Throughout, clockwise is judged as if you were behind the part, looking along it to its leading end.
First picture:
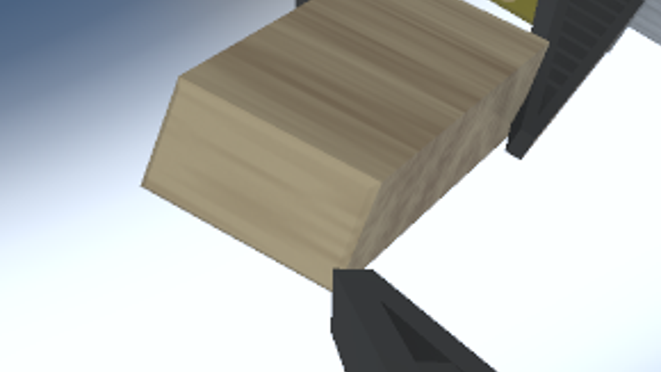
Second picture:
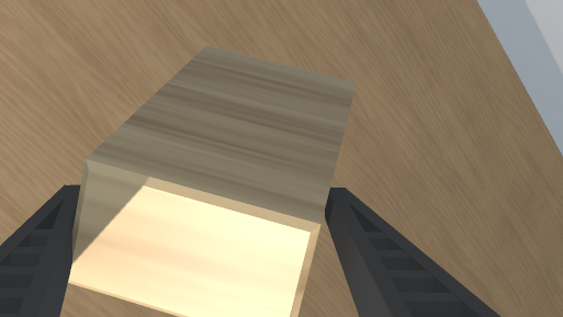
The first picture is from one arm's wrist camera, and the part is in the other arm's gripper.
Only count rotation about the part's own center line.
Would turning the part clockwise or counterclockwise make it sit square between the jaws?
Counterclockwise
